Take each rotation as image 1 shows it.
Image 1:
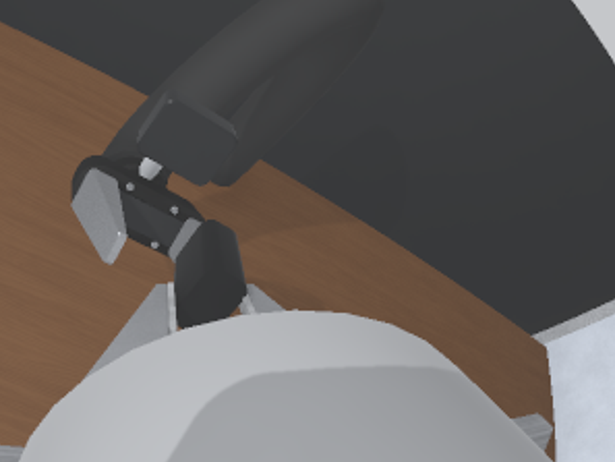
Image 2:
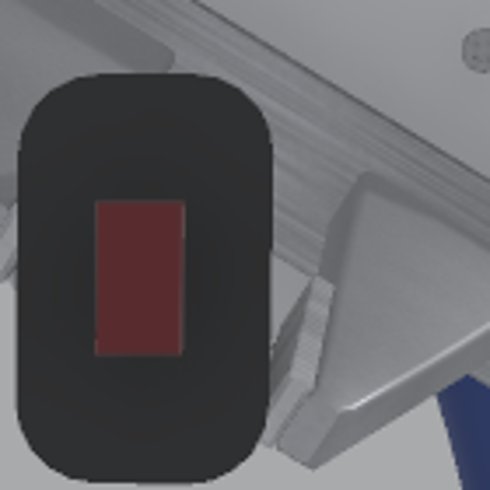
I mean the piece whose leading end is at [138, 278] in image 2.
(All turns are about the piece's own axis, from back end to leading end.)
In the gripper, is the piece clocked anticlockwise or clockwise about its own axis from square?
Clockwise
